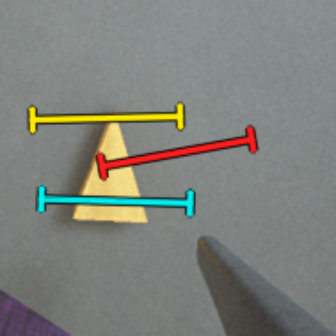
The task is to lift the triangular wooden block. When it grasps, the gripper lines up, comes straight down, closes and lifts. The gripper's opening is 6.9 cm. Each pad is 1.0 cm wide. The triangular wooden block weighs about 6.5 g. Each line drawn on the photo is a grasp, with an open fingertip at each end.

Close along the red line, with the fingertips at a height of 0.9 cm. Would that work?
No.
